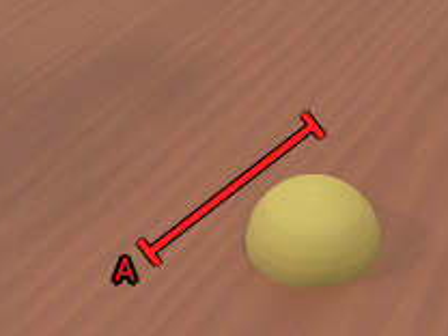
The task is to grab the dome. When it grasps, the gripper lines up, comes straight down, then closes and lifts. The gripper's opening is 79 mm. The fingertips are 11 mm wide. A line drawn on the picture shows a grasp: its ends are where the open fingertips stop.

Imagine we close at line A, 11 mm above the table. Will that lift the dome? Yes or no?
No
